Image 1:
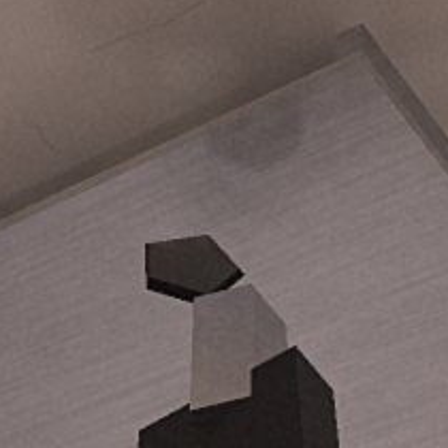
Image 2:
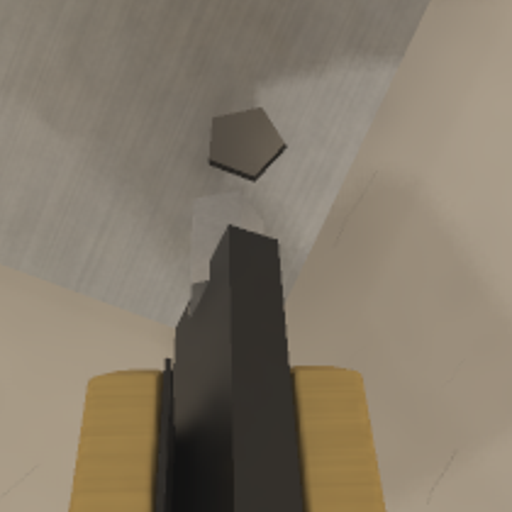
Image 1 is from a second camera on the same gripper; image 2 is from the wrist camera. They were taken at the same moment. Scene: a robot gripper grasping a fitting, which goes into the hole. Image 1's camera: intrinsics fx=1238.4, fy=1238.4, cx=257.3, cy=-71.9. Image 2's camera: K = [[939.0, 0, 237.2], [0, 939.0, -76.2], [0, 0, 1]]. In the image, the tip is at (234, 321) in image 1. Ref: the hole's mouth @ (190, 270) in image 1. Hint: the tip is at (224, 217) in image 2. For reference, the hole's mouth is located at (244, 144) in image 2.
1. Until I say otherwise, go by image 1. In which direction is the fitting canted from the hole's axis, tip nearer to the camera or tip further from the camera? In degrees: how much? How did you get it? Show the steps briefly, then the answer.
Tip at (234, 321)
10 mm back along its center line: (235, 399)
If it were straight, that would be at (225, 413)
The difference has a component of 12.9 px nearer to the camera
At about 7.35 px/mm, that's 12.9 / 7.35 = 1.8 mm
Its rear end leans asin(1.8 / 10) = 10° that way, so its tip points further from the camera
=> Further, 10°

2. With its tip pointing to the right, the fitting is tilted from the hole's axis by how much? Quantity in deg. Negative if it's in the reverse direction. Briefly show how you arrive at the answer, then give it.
Tip at (234, 321)
10 mm back along its center line: (235, 399)
If it were straight, that would be at (225, 413)
The difference has a component of 8.3 px to the right
At about 11.54 px/mm, that's 8.3 / 11.54 = 0.7 mm
Its rear end leans asin(0.7 / 10) = 4° that way, so its tip points to the left
=> -4

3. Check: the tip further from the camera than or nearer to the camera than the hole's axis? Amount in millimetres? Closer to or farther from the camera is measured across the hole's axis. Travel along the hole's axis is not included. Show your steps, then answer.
Image 1: tip at (234, 321), hole at (190, 270)
Image 2: tip at (224, 217), hole at (244, 144)
Let g be the gap along the axis, d the offset away from image 1's camera, and s the offset to the right in image 1
s ≈ 4.9 mm
In image 1 it looks 3.9 mm out along the axis: 0.75 g + 0.67 d - 0.02 s = 3.9
In image 2 it looks 8.8 mm out along the axis: 0.42 g - 0.82 d + 0.39 s = 8.8
Solving: g = 8.8 mm, d = -3.9 mm
=> Nearer, 3.9 mm
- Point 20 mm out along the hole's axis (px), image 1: (164, 444)
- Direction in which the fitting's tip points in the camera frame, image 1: [-0.02, -0.39, 0.92]
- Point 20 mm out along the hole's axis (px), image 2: (247, 222)
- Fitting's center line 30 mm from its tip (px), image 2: (227, 432)
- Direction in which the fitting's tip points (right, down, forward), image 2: [-0.02, -0.39, 0.92]
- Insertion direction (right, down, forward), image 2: [-0.01, -0.20, 0.98]
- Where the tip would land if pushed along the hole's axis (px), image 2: (225, 183)
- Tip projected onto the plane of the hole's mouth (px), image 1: (242, 250)
